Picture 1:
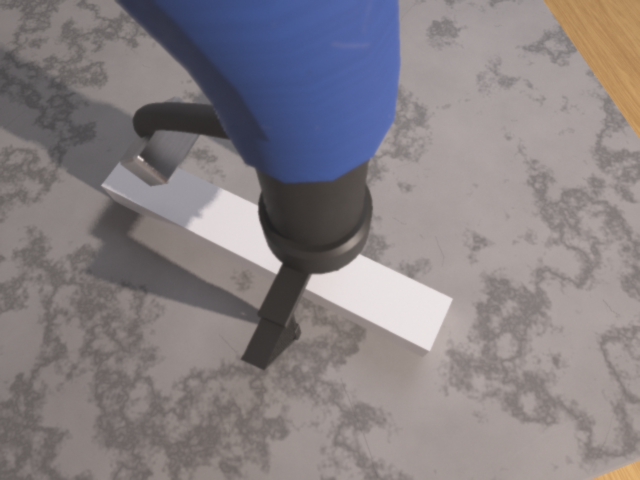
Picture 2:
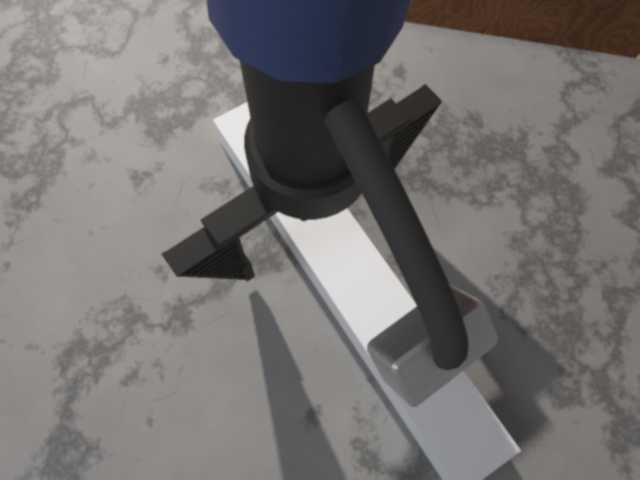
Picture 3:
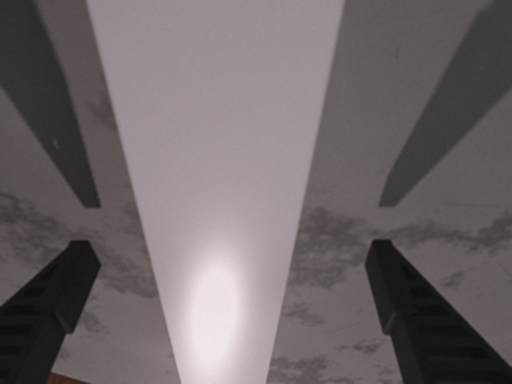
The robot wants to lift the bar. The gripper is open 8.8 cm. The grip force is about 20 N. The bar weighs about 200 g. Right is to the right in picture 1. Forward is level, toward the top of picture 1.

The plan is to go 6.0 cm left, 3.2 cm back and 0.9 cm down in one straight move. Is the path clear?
No
